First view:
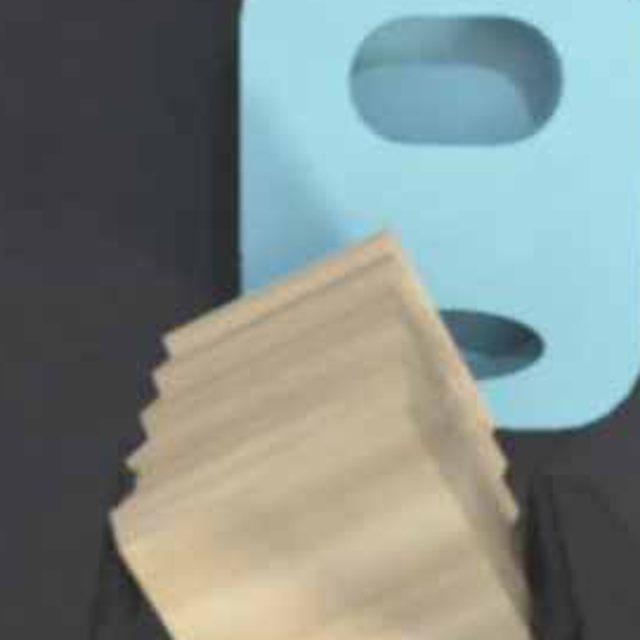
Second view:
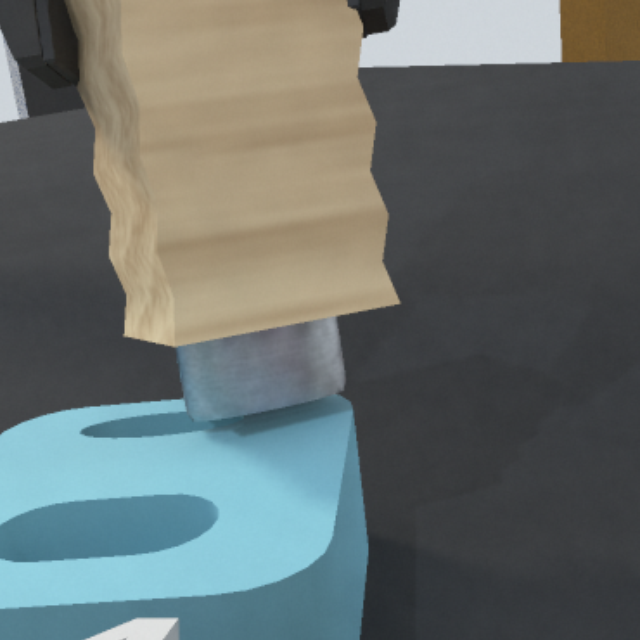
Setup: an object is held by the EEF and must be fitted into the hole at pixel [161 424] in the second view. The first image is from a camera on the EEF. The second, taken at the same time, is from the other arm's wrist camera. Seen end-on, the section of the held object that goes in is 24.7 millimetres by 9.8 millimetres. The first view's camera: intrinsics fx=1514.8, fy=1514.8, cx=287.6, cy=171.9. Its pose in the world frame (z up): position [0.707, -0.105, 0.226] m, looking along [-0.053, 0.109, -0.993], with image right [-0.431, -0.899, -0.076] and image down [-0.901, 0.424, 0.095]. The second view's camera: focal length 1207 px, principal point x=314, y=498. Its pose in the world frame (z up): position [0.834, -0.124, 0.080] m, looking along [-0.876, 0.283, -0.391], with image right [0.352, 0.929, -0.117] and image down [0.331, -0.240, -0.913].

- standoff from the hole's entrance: 1.6 mm
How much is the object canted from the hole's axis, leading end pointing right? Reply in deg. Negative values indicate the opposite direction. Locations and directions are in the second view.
+1
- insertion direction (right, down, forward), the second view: [0.12, 0.91, 0.39]
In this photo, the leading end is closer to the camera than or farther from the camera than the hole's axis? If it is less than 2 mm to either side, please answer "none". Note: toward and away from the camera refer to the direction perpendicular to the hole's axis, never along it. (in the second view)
closer
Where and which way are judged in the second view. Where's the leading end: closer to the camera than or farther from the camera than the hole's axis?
closer
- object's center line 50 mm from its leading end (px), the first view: x=330, y=519
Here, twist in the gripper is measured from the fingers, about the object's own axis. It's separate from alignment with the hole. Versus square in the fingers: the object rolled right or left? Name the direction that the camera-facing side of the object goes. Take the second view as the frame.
right
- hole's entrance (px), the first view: x=452, y=345
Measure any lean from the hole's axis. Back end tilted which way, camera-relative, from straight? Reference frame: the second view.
Away from the camera.
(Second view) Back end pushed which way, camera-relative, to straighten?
Toward the camera.
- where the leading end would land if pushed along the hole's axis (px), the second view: x=270, y=415
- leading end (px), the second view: x=269, y=404
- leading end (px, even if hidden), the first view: x=330, y=345
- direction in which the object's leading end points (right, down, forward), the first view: [0.03, -0.25, 0.97]
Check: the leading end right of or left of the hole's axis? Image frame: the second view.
right
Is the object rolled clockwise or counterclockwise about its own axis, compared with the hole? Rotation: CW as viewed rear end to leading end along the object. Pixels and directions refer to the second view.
counterclockwise
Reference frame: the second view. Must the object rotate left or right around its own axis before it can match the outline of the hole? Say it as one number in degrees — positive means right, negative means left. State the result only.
-28
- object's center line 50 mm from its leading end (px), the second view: x=210, y=45
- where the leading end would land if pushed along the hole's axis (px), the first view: x=330, y=342
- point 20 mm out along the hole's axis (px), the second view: x=138, y=292
